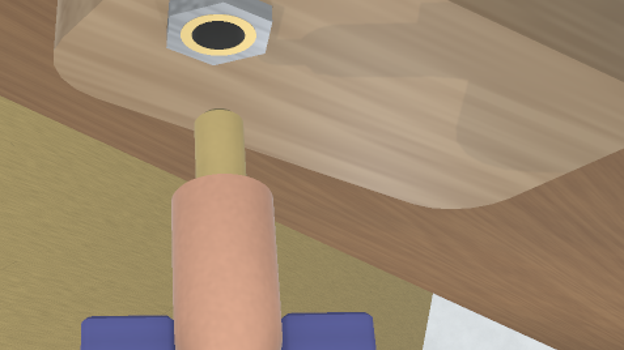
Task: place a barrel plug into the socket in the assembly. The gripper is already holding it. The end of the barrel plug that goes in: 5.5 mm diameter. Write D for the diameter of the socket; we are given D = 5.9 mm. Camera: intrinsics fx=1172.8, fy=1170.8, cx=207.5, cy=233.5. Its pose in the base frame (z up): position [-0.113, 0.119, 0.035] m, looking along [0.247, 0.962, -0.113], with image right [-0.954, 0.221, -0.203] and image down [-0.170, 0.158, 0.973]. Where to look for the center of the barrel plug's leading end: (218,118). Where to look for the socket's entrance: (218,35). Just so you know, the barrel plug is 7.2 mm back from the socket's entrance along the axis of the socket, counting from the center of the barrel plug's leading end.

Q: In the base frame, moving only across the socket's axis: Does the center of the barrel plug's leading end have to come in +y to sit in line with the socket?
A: No
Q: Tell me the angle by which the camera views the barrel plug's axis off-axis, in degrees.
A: 54.0°
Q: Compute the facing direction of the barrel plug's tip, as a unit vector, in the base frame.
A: [0.30, 0.34, -0.89]
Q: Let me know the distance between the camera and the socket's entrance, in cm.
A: 13.0 cm
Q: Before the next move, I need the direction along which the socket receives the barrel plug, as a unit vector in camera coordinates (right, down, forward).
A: [0.02, -0.92, 0.39]
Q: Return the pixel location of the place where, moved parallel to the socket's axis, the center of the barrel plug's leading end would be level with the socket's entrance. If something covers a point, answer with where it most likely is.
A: (219,62)
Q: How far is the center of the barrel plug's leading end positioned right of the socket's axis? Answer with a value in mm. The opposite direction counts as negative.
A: 0
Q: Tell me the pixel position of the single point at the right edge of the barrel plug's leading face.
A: (235,118)
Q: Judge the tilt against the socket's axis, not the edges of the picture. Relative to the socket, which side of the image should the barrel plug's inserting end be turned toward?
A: Right
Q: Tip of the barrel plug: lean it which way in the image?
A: Right
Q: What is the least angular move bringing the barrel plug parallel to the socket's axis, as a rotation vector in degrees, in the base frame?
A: [-7, 4, -1]
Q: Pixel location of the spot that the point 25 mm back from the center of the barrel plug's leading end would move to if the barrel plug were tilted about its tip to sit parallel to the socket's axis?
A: (215,331)
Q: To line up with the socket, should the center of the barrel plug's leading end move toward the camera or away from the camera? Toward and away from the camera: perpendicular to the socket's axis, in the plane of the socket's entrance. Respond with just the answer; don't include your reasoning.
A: Toward
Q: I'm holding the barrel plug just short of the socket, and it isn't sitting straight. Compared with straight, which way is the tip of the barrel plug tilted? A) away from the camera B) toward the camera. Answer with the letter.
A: A
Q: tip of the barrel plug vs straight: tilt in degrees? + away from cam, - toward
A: +7.6°
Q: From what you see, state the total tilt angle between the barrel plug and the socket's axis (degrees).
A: 8.1°
